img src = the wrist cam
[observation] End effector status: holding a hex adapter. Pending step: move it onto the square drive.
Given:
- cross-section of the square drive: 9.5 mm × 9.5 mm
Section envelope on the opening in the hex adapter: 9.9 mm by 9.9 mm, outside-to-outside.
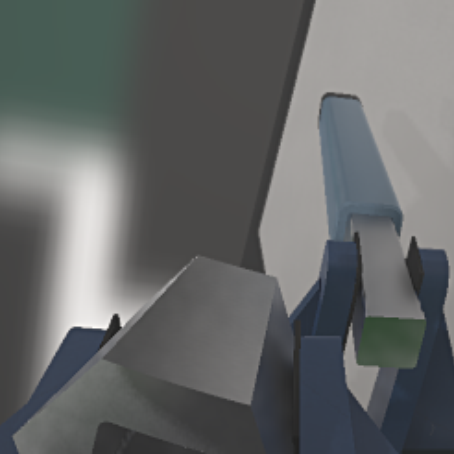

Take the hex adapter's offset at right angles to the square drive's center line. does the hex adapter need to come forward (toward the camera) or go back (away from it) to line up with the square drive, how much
back, 5.1 mm
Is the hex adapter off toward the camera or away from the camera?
toward the camera
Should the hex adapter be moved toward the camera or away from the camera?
away from the camera
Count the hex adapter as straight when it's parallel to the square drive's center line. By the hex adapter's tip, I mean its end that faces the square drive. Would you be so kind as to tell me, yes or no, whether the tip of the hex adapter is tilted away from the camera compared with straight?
Yes
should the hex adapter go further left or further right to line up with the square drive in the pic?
further right
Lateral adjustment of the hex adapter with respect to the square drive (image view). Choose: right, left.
Right
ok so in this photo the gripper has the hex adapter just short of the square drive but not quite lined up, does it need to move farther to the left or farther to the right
farther to the right
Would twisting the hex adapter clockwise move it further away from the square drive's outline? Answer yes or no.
Yes
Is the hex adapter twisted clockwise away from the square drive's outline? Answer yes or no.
Yes
